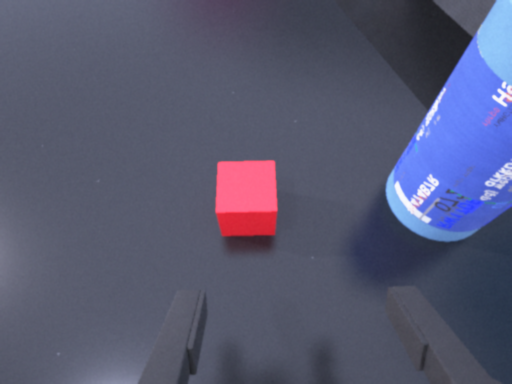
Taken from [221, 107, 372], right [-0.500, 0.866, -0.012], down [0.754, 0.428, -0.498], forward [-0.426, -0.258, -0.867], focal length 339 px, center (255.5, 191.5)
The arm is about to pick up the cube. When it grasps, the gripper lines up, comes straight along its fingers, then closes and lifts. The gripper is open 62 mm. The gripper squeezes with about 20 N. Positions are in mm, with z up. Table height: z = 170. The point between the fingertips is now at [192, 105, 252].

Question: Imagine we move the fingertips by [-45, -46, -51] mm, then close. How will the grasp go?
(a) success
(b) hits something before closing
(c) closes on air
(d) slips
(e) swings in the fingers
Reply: a

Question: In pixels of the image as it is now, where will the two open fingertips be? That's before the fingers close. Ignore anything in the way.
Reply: [196, 209] and [306, 207]

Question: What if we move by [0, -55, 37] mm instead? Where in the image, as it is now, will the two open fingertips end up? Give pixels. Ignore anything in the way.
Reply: [35, 179] and [246, 175]

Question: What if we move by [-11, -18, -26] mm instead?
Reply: [195, 272] and [337, 269]

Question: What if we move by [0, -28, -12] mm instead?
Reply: [152, 272] and [308, 269]
